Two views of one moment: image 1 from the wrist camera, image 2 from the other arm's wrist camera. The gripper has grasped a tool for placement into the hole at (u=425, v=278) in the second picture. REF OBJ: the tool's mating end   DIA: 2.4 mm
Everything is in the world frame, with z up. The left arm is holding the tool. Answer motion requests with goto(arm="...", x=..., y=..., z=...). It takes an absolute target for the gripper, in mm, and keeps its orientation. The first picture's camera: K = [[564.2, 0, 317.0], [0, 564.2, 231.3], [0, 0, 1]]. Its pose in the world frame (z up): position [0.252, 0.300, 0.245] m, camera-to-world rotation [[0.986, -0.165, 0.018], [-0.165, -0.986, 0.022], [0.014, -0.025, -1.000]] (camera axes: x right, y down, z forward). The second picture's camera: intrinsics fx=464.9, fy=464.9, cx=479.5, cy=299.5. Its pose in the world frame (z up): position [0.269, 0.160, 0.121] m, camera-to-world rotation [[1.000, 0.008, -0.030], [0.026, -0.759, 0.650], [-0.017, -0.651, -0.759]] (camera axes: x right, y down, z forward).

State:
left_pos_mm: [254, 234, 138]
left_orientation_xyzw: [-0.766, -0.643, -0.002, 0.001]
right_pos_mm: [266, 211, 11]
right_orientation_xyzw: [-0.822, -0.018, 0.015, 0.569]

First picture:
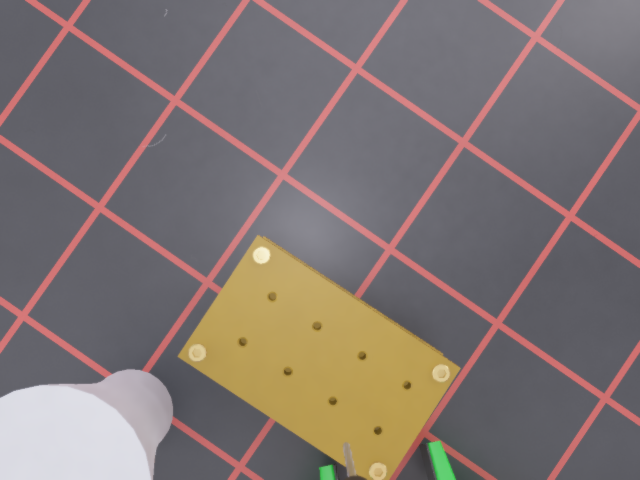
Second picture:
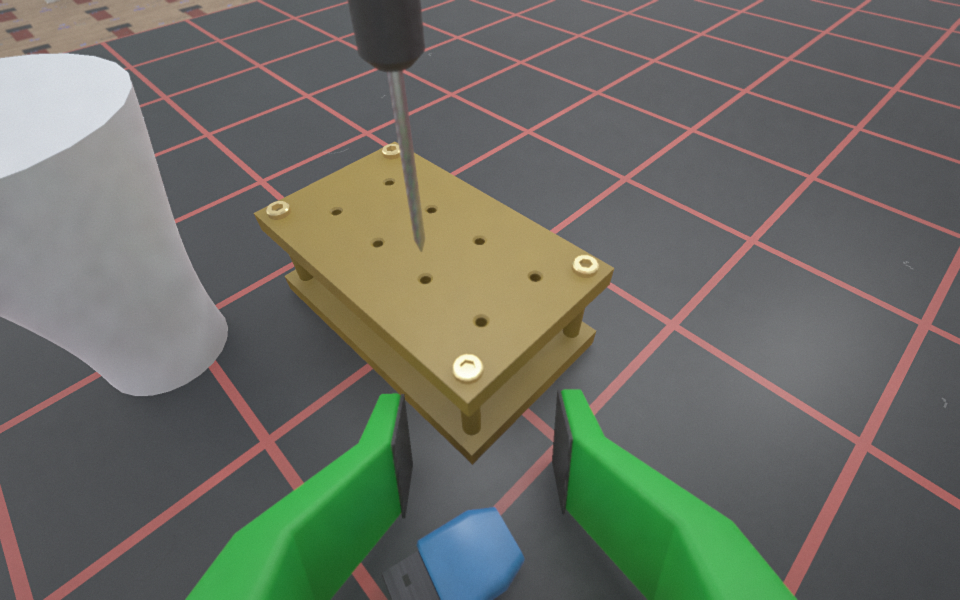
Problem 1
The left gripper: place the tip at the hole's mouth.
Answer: goto(arm="left", x=252, y=243, z=120)
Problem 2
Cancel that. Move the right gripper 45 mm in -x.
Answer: goto(arm="right", x=221, y=211, z=11)
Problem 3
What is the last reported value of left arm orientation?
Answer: [-0.766, -0.643, -0.002, 0.001]
